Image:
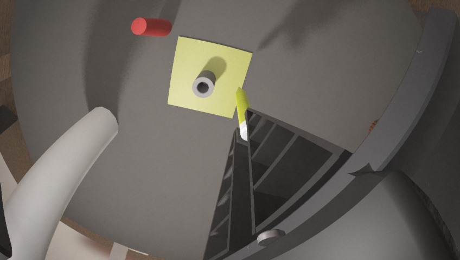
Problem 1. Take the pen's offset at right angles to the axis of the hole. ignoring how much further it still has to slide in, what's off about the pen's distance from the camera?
it's too close

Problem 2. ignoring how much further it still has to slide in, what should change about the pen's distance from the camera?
make it farther

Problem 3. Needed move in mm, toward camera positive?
-12 mm

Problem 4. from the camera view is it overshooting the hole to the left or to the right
to the right

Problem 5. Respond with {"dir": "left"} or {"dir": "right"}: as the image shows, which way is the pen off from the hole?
{"dir": "right"}
